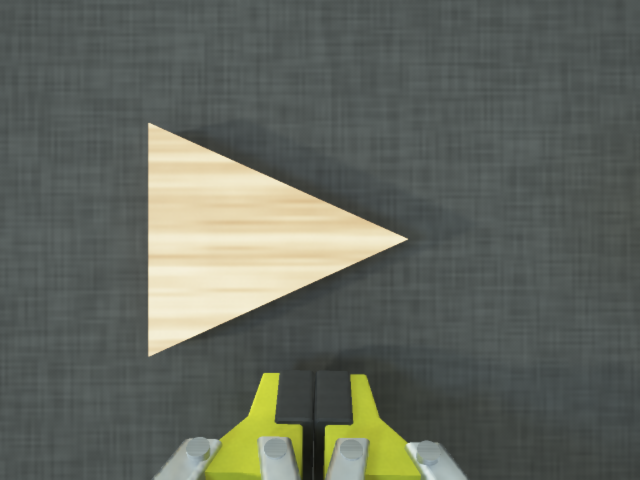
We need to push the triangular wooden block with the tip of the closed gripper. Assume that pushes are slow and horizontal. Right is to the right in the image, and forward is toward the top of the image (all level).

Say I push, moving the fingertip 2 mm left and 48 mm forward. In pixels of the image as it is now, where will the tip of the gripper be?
[306, 212]

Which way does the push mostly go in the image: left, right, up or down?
up

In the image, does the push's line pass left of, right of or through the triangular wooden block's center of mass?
Right of it

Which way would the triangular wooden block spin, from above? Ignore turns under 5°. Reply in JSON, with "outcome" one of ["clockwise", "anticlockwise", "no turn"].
{"outcome": "anticlockwise"}

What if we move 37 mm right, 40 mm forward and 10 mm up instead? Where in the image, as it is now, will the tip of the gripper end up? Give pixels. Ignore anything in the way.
[478, 243]
